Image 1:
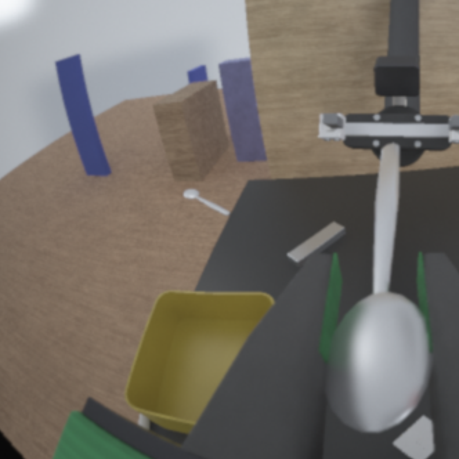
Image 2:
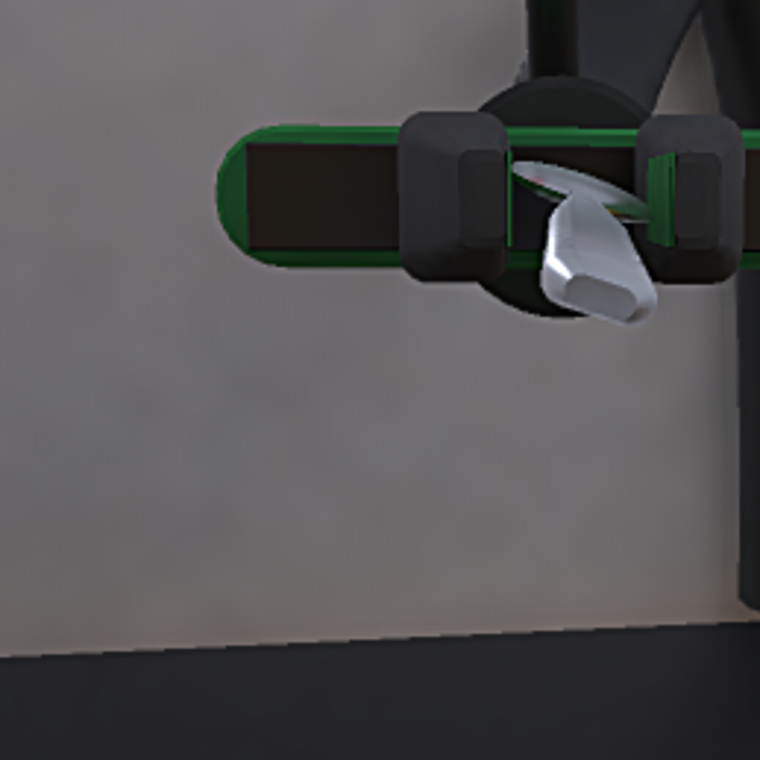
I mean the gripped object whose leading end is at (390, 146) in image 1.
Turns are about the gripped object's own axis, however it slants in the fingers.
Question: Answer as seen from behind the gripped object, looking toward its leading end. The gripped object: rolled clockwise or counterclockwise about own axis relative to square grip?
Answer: counterclockwise
